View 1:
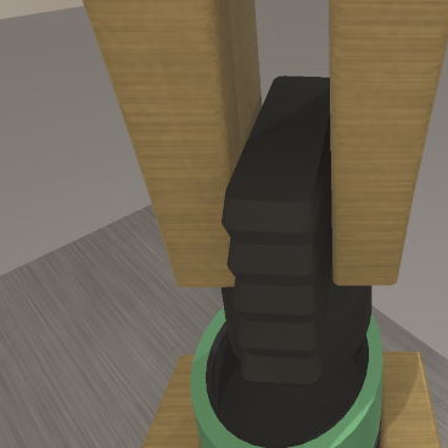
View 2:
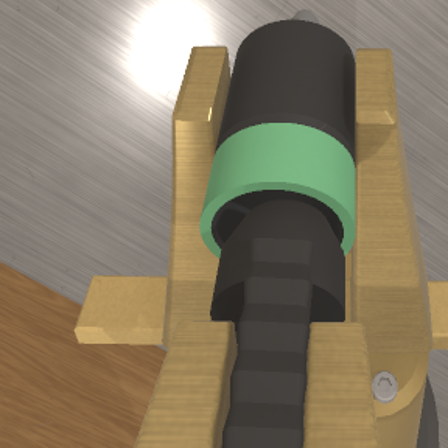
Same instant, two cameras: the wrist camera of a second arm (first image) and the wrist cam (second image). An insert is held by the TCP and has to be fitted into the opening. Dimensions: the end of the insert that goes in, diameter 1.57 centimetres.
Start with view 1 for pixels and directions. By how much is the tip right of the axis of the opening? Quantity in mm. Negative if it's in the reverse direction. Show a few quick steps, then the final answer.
Tip at (302, 335), opening at (289, 354)
Gap along the axis ≈ 0.5 mm
Pushed straight in, it lands at (302, 338)
Its miss has a component of 14.4 px right
Scale that way ≈ 9.13 px/mm
Offset = 14.4 / 9.13 = 1.6 mm
Answer: 1.6
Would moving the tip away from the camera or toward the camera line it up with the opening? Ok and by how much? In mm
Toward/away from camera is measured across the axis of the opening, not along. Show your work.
View 1: tip at (302, 335), opening at (289, 354)
View 2: tip at (286, 227), opening at (277, 232)
Let g be the gap along the axis, d the offset away from view 1's camera, and s the offset to the right in view 1
s ≈ 1.6 mm
In view 1 it looks 1.5 mm out along the axis: 0.55 g + 0.84 d - 0.02 s = 1.5
In view 2 it looks -0.6 mm out along the axis: 0.84 g - 0.52 d - 0.16 s = -0.6
Solving: g = 0.5 mm, d = 1.5 mm
Answer: 1.5 mm toward
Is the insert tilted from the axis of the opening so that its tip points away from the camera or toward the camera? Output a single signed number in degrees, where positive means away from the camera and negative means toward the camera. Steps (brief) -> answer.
Tip at (302, 335)
20 mm back along its center line: (294, 198)
If it were straight, that would be at (293, 200)
The difference has a component of 2.3 px away from the camera
At about 7.4 px/mm, that's 2.3 / 7.4 = 0.3 mm
Its tail end leans asin(0.3 / 20) = 1° that way, so its tip points toward the camera
Answer: -1
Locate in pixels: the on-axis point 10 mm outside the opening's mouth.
(283, 291)
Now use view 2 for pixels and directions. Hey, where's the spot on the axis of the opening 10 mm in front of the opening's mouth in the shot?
(269, 310)
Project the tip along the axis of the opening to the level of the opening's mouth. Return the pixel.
(286, 224)
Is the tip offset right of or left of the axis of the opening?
right
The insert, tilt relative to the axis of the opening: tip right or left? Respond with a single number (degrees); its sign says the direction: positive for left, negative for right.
0
